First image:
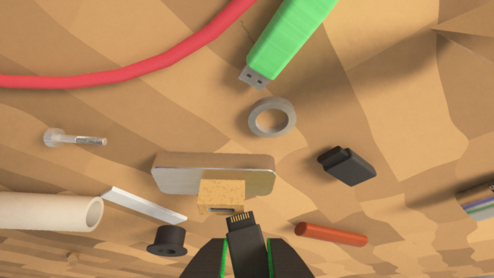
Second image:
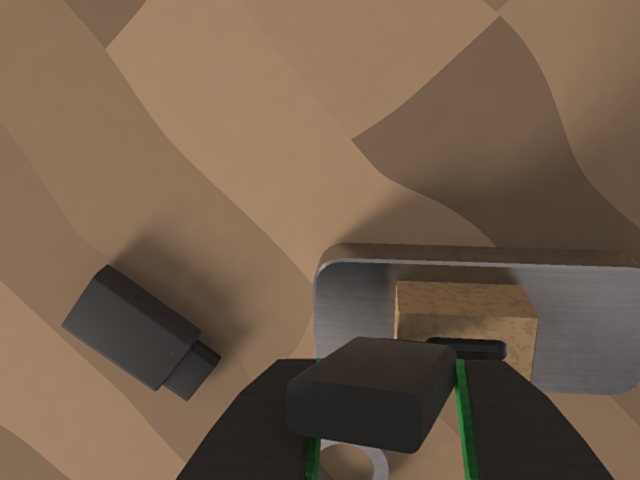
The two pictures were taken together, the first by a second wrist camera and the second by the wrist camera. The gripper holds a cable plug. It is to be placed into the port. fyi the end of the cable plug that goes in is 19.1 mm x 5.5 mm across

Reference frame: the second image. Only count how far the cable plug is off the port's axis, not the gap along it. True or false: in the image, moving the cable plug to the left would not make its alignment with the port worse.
False
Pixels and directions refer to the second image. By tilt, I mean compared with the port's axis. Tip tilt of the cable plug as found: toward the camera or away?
As found, the tip is tilted 17.7° away from the camera.
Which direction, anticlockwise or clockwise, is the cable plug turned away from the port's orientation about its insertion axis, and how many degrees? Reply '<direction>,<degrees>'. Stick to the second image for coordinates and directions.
anticlockwise,2.6
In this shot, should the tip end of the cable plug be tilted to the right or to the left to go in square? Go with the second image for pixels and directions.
It should be tilted to the left.
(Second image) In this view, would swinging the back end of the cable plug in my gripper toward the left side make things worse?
Yes
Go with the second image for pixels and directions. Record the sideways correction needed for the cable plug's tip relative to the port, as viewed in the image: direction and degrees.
Left, 12.3°
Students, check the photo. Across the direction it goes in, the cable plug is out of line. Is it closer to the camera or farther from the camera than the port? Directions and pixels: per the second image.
Closer
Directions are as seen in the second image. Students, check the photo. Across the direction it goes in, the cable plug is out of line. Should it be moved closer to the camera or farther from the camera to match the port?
Farther
